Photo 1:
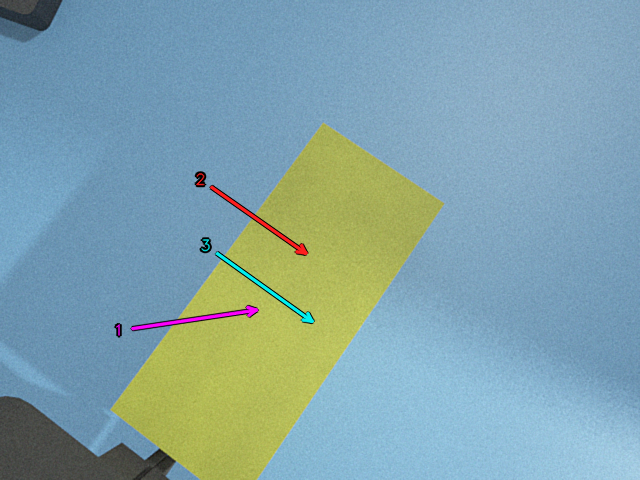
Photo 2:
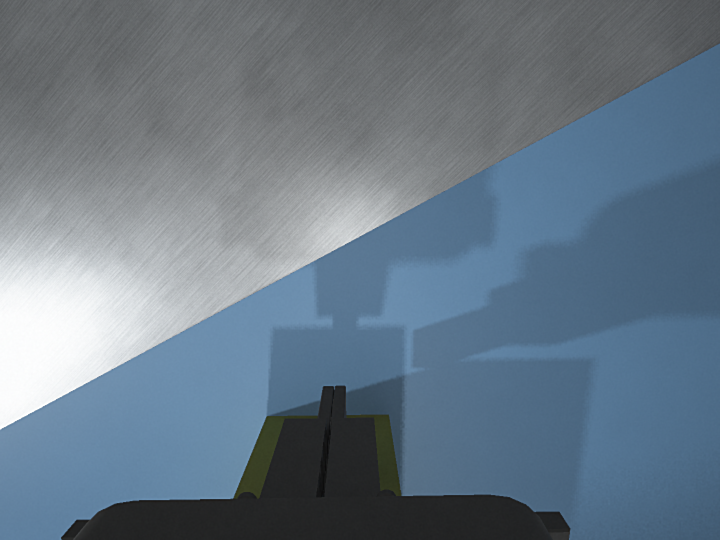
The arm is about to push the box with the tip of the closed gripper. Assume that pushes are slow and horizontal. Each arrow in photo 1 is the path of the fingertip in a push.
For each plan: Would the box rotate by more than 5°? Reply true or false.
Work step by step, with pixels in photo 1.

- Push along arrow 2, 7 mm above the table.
Center of mass: (288, 305)
Path: (211, 187) to (305, 253)
Looking along the push, its line passes 28 mm left of the center of mass.
Pushing on the left turns it clockwise.
Answer: true
